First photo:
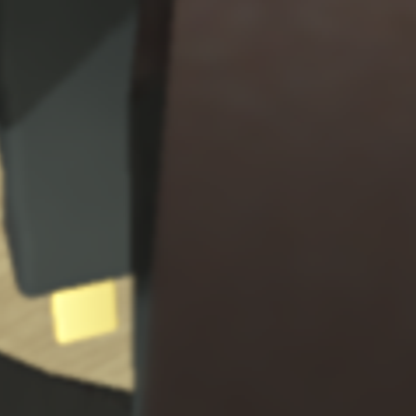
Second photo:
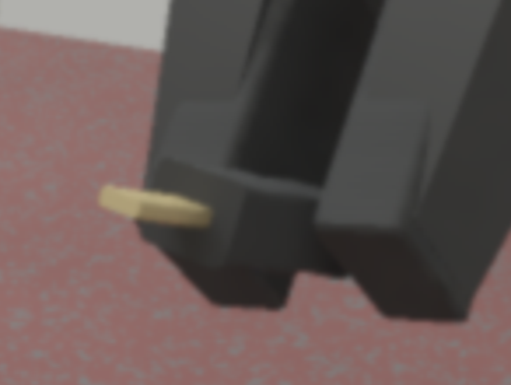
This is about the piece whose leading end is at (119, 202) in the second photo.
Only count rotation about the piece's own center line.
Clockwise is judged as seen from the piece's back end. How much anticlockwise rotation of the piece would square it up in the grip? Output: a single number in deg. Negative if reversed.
-15
